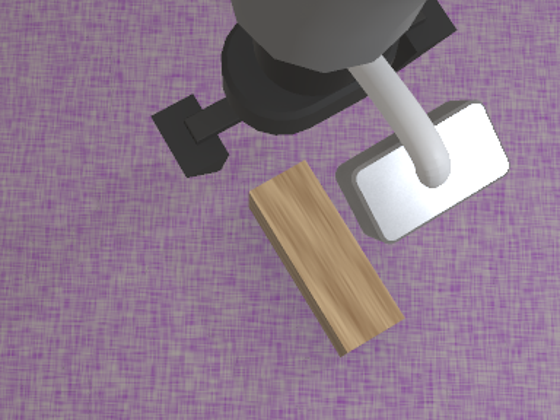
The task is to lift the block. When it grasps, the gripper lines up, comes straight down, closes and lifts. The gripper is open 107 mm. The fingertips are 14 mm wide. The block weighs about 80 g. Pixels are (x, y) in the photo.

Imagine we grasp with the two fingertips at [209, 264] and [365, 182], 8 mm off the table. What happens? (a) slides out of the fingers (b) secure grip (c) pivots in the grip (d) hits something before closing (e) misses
b
